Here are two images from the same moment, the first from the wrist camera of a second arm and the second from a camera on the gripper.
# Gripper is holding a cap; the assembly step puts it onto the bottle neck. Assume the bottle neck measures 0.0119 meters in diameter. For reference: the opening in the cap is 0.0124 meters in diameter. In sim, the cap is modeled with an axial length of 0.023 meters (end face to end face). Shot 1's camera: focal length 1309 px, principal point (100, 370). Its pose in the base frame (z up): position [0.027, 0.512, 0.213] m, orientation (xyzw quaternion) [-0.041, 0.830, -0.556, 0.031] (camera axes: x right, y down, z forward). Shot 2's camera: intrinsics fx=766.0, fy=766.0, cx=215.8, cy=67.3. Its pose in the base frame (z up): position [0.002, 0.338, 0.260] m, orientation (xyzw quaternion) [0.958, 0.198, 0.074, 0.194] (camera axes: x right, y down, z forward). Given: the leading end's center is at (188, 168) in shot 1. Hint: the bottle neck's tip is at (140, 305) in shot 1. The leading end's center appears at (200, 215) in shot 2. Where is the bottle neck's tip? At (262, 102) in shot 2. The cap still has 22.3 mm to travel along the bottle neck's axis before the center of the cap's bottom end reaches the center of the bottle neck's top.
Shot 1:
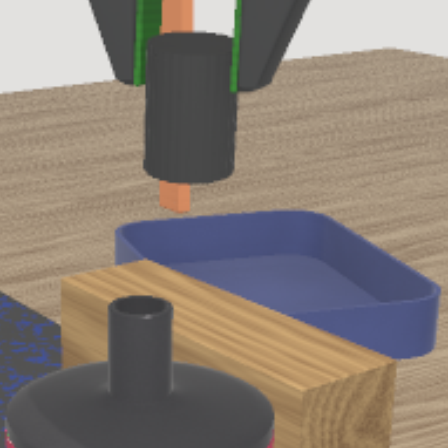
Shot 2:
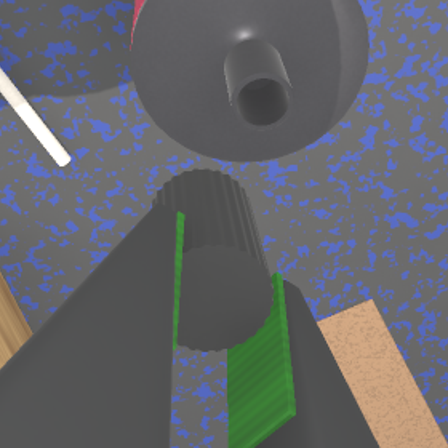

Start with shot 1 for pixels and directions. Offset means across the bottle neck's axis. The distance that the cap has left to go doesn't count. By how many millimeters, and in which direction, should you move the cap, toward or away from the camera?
13 mm toward the camera
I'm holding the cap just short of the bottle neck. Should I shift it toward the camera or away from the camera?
I should shift it toward the camera.
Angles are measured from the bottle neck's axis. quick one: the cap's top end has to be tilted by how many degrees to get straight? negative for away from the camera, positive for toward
-6°
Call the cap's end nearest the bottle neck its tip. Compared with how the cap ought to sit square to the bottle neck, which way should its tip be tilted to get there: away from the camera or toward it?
Toward it
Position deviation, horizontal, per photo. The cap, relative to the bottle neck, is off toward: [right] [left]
Right
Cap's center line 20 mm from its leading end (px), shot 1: (193, 61)
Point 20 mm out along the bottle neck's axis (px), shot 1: (141, 198)
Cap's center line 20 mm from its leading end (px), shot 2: (210, 285)
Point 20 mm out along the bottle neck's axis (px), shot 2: (277, 157)
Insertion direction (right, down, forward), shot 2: [-0.07, -0.40, 0.91]
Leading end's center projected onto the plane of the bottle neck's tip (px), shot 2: (195, 147)
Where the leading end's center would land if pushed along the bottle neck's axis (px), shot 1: (186, 283)
